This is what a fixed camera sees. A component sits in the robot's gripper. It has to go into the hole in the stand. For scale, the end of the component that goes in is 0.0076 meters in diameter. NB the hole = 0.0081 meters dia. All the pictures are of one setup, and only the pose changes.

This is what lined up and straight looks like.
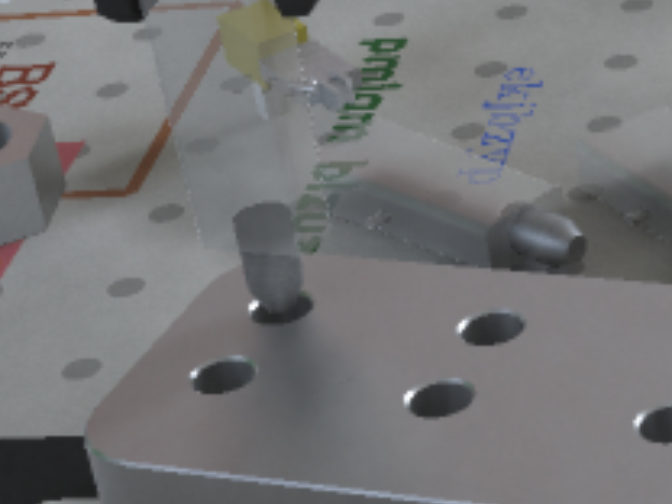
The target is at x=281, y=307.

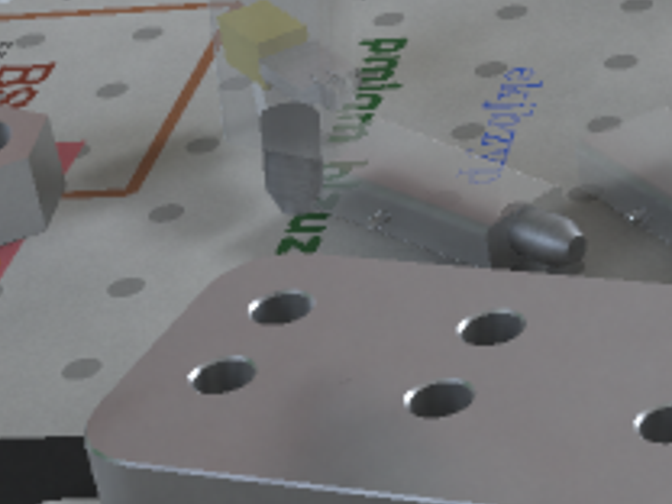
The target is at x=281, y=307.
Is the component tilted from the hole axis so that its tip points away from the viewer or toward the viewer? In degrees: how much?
Away, 3°
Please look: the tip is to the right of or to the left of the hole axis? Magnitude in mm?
Right, 5 mm
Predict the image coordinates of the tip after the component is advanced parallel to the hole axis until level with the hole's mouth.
x=317, y=305

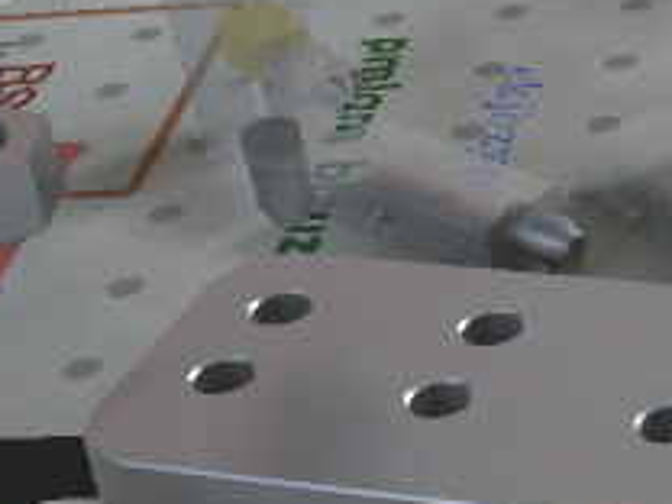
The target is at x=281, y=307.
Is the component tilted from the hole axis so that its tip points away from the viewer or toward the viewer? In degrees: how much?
Toward, 1°
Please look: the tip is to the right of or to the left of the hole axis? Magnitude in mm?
Right, 4 mm
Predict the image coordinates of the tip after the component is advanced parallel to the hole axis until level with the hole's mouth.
x=308, y=299

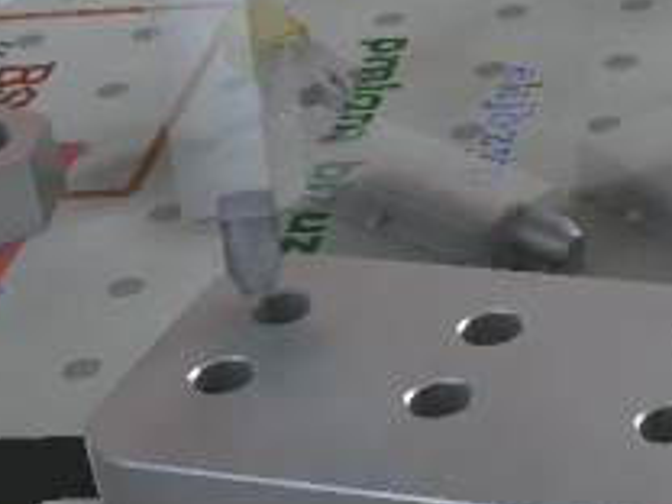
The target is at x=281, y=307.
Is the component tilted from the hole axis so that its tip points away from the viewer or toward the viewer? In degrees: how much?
Toward, 23°
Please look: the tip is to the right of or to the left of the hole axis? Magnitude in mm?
Left, 3 mm
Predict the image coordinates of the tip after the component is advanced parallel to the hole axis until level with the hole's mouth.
x=260, y=300

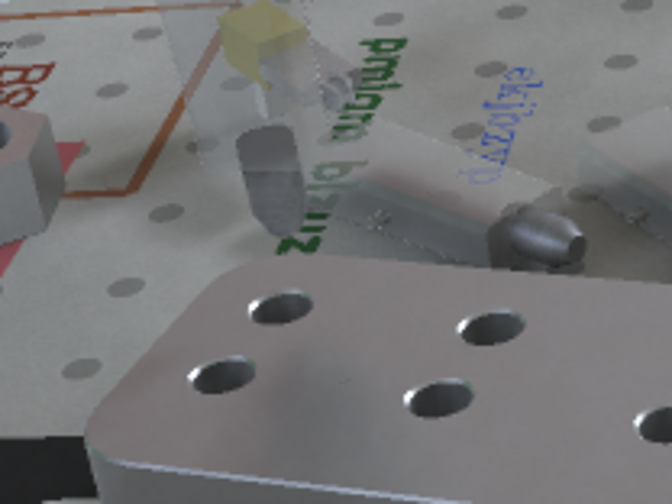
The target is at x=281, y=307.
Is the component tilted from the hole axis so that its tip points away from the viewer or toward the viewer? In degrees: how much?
Toward, 5°
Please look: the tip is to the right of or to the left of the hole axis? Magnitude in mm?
Right, 3 mm
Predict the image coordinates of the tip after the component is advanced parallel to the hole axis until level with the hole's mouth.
x=301, y=298

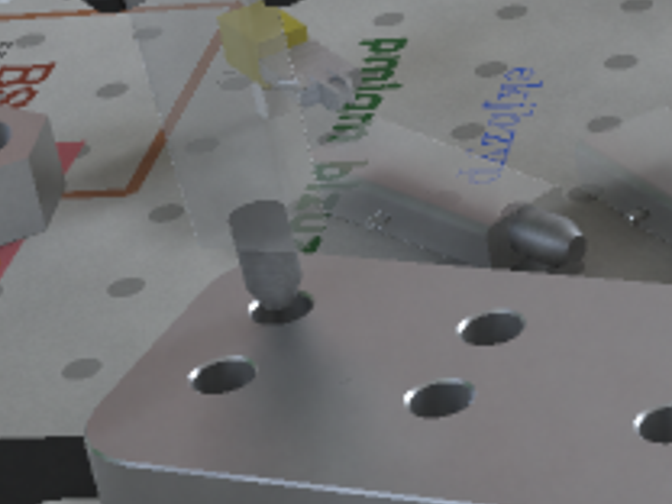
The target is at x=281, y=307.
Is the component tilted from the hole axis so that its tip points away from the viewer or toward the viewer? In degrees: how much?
Toward, 1°
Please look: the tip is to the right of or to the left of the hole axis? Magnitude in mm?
0 mm
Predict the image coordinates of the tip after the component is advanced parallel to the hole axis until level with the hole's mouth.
x=281, y=307

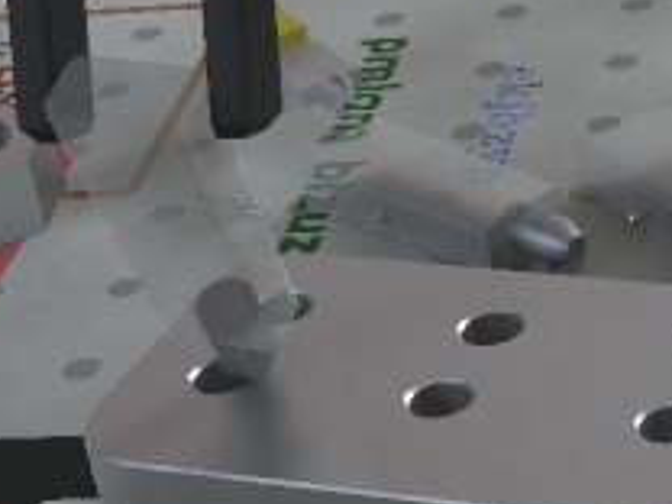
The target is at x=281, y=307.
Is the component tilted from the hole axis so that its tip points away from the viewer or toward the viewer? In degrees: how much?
Away, 19°
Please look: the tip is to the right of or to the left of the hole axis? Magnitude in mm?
Left, 5 mm
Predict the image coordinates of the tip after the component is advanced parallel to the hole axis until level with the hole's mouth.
x=256, y=372

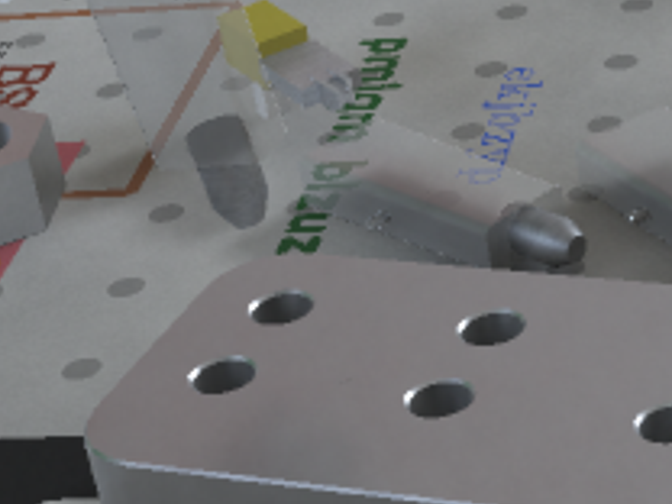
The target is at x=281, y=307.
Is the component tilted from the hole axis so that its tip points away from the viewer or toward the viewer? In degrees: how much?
Toward, 3°
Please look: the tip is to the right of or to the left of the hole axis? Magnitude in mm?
Left, 2 mm
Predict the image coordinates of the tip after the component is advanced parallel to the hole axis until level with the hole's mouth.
x=272, y=327
